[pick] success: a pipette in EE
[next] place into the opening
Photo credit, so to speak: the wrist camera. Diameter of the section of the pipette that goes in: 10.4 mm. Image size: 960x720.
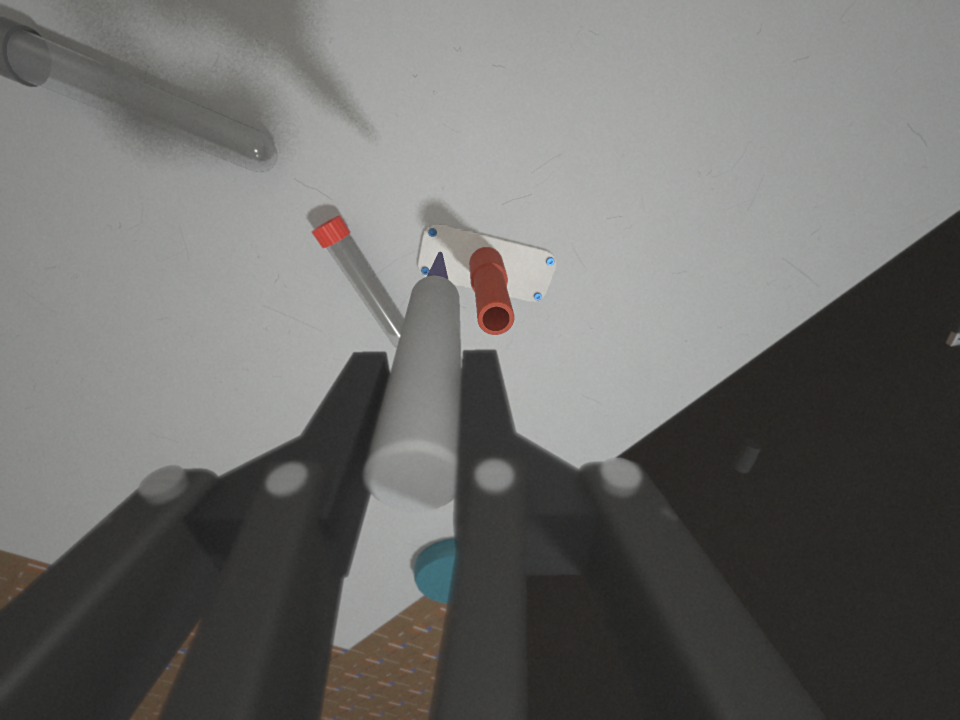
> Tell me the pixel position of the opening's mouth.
(496, 319)
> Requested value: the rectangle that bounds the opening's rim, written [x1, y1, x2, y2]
[482, 306, 509, 331]
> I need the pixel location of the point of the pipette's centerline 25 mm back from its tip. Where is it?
(438, 273)
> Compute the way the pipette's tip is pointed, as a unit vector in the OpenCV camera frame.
[-0.05, -0.50, 0.86]
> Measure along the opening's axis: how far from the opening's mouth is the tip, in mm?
11.1 mm
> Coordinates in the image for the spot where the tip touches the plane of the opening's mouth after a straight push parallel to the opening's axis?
(441, 246)
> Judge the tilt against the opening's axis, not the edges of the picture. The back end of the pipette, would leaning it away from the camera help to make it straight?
Yes
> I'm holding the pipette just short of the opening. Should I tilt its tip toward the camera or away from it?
Toward the camera.
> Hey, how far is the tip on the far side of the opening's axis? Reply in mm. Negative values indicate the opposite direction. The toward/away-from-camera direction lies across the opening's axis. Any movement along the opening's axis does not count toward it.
-36.8
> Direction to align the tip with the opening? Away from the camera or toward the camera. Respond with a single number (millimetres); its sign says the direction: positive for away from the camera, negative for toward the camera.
+36.8
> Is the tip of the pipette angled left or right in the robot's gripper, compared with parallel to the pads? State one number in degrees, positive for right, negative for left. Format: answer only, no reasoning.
-3
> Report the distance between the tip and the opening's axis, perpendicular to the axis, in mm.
43.1
